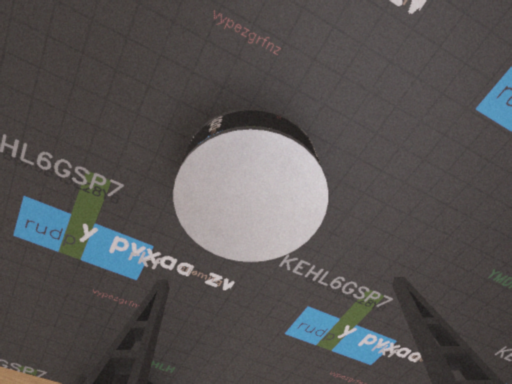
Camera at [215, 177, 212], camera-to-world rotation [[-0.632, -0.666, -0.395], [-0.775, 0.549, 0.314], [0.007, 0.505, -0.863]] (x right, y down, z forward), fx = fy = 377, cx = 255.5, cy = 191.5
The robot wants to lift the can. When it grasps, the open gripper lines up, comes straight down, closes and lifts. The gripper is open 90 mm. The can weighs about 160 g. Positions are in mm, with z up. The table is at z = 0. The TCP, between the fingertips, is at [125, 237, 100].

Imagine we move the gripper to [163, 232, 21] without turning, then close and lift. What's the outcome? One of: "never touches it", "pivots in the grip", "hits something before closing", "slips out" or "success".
slips out

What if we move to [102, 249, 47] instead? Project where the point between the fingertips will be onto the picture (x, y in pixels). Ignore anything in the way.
[282, 248]

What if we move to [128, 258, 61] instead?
[239, 243]

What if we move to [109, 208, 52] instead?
[340, 205]
